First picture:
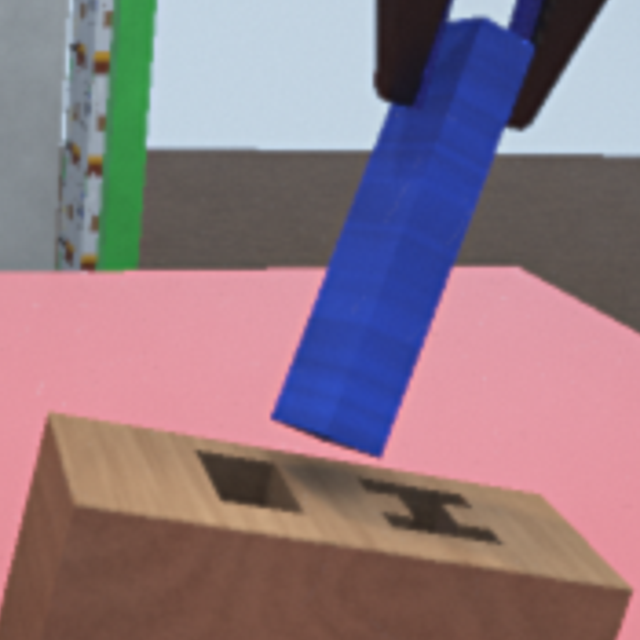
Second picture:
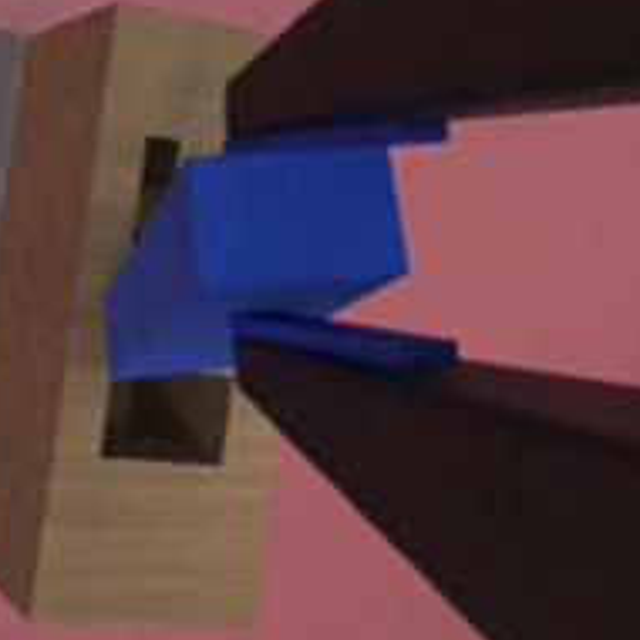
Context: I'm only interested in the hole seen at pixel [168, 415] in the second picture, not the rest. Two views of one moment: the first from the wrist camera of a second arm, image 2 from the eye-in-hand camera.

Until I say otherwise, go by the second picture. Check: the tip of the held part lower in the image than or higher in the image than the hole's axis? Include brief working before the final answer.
Leading end at (167, 333), hole at (168, 415)
Gap along the axis ≈ 7.3 mm
Pushed straight in, it lands at (147, 328)
Its miss has a component of 76.3 px toward the top of the picture
Scale that way ≈ 6.74 px/mm
Offset = 76.3 / 6.74 = 11.3 mm
Answer: higher

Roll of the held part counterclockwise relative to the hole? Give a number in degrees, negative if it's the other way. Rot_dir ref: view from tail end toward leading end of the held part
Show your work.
Across its leading end, its midline runs from (163, 294) to (171, 374)
Matched to the hole, that would run from (170, 294) to (164, 374)
So it's rolled about 11° counterclockwise
Answer: 11

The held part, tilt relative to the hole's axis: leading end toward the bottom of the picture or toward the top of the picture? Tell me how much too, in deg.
8° down

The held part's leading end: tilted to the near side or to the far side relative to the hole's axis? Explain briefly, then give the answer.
Leading end at (167, 333)
50 mm back along its center line: (240, 266)
If it were straight, that would be at (367, 382)
The difference has a component of 137.5 px to the near side
At about 8.36 px/mm, that's 137.5 / 8.36 = 16.4 mm
Its tail end leans asin(16.4 / 50) = 19° that way, so its leading end points to the far side
Answer: far side

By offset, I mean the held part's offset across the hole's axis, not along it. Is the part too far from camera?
No

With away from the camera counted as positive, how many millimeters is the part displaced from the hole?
-7.6 mm
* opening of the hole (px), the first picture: (248, 481)
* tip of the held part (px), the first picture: (324, 439)
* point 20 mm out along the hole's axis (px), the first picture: (280, 365)
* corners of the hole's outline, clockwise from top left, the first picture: (194, 449), (274, 462), (305, 514), (220, 501)
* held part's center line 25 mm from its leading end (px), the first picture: (377, 298)
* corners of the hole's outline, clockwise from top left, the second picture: (112, 362), (234, 375), (222, 466), (99, 457)
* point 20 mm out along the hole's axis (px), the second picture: (230, 440)
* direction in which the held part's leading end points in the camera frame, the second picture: [-0.11, 0.27, 0.96]
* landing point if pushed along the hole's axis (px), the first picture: (312, 479)
